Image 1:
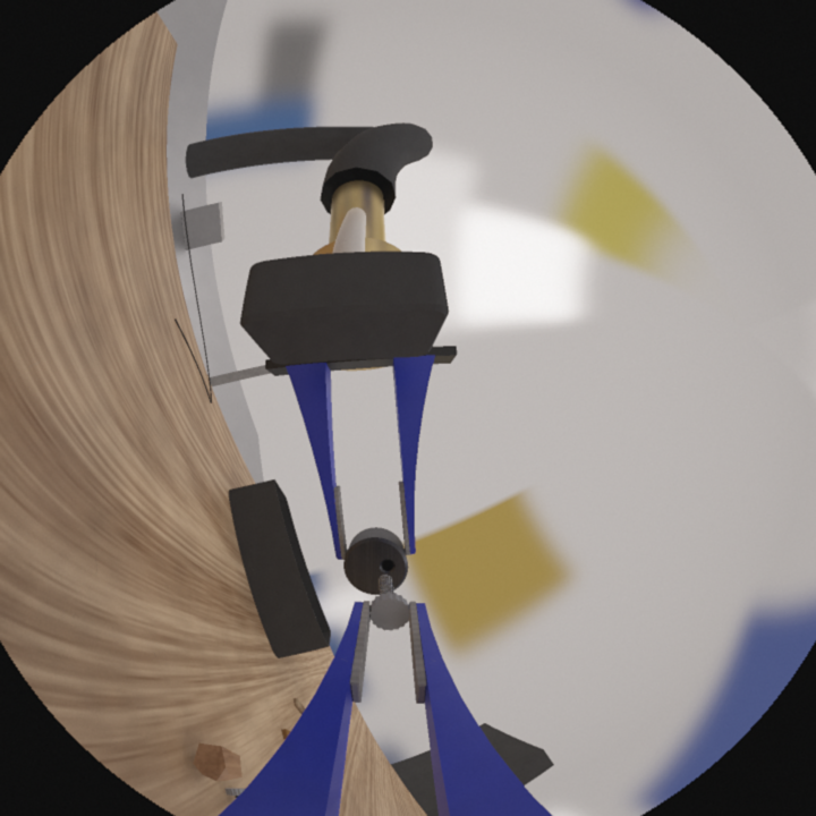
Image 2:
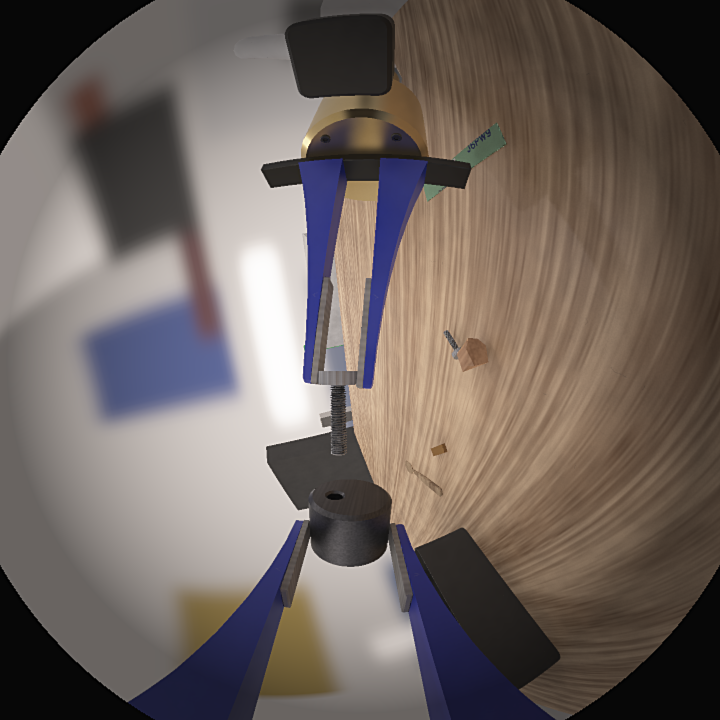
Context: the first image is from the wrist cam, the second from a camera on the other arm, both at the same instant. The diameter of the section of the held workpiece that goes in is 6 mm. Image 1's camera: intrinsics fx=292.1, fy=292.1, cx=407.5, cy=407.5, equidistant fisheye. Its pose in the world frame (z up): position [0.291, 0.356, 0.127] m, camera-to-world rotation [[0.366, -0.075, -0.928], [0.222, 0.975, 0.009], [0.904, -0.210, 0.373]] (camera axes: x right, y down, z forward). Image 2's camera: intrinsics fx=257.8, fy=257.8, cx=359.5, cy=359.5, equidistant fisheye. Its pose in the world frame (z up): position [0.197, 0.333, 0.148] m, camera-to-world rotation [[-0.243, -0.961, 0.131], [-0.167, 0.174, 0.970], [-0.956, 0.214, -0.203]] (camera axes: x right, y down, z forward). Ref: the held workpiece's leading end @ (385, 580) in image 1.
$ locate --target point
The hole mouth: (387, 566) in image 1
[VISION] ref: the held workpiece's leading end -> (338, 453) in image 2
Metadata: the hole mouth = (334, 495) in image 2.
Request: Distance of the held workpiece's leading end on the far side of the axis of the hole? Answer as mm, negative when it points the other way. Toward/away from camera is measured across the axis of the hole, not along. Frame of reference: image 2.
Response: -0.3

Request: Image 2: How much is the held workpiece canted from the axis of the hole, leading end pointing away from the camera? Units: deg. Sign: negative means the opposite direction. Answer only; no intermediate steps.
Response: -3

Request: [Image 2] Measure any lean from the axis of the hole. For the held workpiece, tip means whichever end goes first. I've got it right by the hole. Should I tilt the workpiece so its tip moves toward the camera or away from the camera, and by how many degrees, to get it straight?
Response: Tip away from the camera, 3°

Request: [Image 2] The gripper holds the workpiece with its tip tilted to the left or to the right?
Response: The tip is tilted to the right.

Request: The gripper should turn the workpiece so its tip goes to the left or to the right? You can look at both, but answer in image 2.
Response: So the tip goes to the left.

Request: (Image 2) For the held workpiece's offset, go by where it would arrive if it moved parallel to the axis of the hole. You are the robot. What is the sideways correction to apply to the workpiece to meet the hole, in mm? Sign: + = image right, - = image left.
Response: -1.3 mm

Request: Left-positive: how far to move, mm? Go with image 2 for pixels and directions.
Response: 1.3 mm
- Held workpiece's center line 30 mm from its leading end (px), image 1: (390, 614)
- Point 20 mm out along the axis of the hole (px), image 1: (388, 581)
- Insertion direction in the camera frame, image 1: [-0.09, 0.18, 0.98]
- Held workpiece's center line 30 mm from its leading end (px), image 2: (338, 372)
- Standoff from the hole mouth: 18.3 mm
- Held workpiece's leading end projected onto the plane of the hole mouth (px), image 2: (338, 495)
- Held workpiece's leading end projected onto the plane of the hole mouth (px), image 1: (384, 566)

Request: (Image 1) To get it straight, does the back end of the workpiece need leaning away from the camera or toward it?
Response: Toward the camera

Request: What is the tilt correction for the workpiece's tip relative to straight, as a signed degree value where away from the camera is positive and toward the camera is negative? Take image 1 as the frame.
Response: +2°

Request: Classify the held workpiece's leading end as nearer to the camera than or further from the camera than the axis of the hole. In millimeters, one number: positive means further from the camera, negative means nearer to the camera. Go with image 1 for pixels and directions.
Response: -0.1

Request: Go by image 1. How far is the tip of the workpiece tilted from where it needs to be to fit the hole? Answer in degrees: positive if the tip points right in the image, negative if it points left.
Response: -2°

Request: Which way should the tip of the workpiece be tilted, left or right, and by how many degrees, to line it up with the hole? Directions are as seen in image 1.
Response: Right, 2 degrees
